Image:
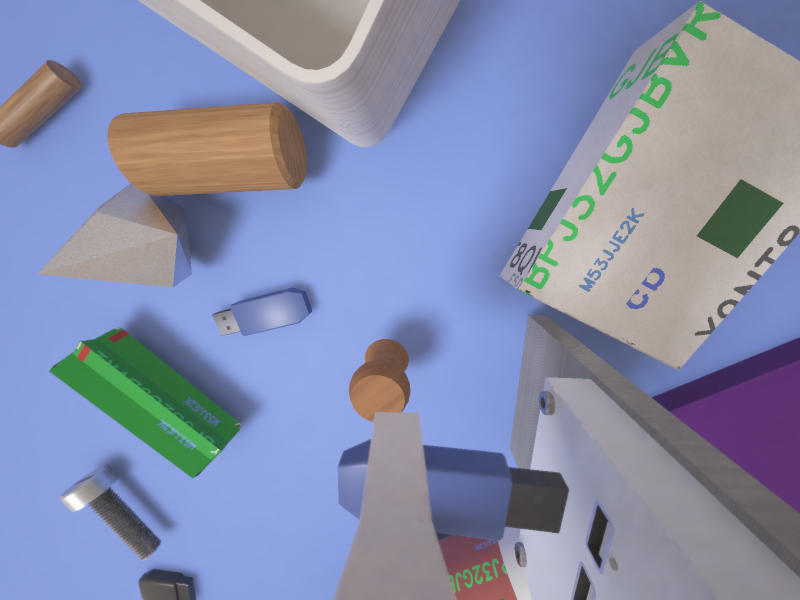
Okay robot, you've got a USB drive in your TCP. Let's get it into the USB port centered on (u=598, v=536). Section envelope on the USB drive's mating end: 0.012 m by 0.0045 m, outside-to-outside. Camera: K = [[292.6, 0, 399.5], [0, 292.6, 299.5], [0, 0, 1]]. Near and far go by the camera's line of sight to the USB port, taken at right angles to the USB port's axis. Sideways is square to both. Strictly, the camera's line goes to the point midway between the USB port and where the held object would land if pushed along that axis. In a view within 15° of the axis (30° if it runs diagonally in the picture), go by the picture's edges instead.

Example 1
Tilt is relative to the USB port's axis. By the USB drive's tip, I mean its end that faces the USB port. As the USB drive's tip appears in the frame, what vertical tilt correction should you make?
Tip tilted up
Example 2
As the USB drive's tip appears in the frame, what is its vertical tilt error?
Tip tilted down
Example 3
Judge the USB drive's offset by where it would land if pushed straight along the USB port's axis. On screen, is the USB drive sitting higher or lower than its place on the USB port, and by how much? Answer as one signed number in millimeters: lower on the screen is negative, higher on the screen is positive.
+5.4 mm
